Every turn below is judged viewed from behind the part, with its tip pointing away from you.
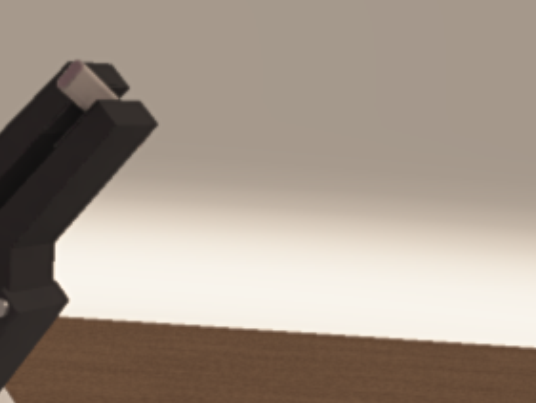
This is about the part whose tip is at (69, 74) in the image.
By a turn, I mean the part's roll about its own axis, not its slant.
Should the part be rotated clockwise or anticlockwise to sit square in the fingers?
anticlockwise
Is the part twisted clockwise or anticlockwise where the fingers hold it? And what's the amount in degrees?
clockwise, 12°
